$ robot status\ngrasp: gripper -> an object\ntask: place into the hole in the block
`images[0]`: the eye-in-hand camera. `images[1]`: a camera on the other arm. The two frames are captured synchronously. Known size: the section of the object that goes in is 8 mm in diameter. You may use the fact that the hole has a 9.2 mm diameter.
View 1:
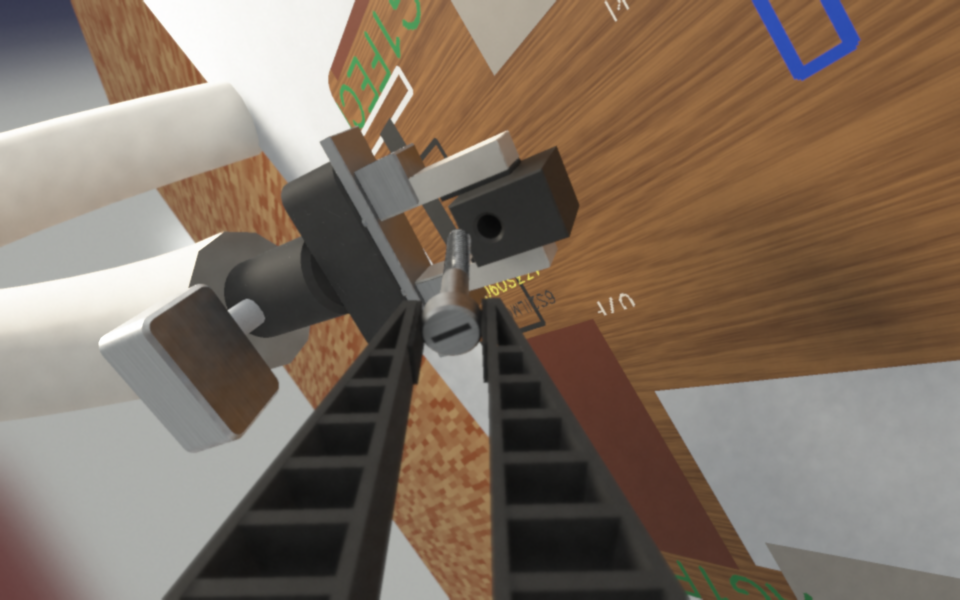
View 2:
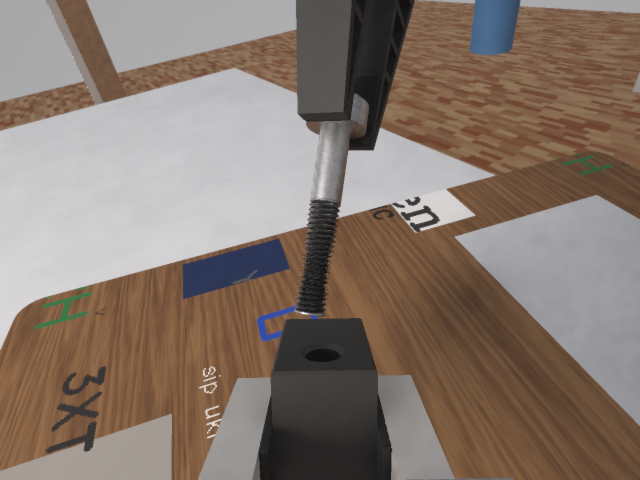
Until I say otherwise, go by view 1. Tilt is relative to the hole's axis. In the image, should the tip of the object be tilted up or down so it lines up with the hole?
down

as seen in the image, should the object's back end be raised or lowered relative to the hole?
it should be raised.

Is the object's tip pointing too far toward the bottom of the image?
No

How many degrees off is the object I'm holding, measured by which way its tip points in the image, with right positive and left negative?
-16°

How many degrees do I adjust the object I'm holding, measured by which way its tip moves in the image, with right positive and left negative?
16°

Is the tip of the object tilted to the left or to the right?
The tip is tilted to the left.

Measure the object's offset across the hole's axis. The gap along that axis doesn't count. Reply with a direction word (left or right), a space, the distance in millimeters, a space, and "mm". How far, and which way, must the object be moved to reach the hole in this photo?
right 6.8 mm

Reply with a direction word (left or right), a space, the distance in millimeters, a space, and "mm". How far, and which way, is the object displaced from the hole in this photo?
left 6.8 mm

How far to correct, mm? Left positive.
-6.8 mm
